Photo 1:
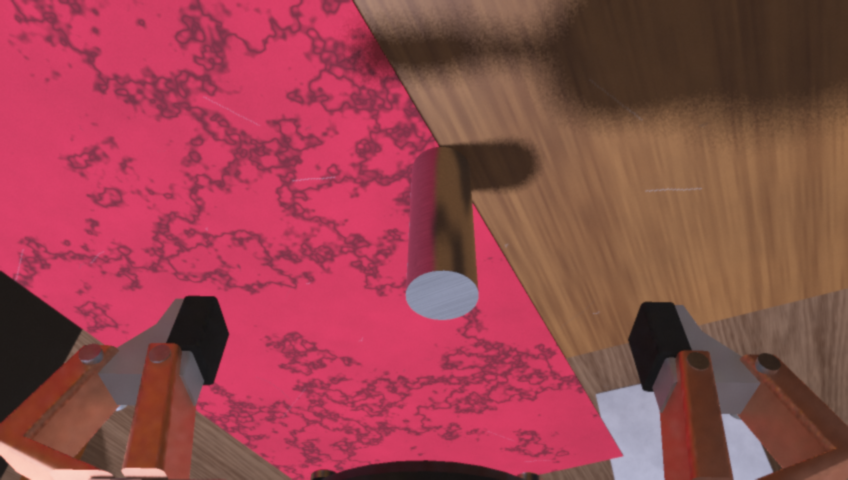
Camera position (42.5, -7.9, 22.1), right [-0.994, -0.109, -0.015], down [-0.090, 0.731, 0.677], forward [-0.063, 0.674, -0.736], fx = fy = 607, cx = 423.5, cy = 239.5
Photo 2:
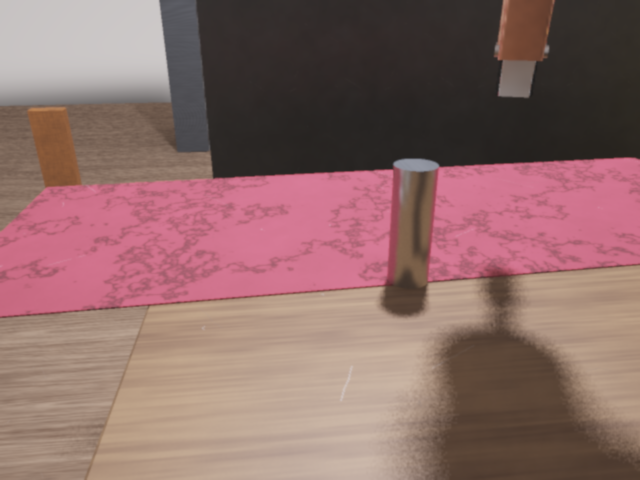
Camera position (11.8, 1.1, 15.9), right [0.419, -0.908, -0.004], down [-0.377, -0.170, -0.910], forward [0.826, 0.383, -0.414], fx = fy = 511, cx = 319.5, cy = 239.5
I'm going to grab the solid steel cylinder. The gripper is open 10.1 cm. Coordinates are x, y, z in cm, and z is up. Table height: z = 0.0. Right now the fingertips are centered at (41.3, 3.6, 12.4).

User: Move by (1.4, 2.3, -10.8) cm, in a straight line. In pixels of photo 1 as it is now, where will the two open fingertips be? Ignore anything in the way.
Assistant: (263, 145) and (514, 147)

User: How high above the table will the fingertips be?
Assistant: 1.7 cm

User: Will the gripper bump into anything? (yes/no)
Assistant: yes

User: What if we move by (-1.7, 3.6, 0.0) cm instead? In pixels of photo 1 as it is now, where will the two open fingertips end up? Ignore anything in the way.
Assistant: (299, 401) and (649, 406)

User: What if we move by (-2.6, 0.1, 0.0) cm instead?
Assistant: (330, 327) and (734, 332)

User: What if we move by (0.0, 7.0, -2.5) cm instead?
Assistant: (264, 387) and (549, 391)

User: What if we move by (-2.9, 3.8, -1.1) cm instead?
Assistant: (342, 375) and (674, 379)
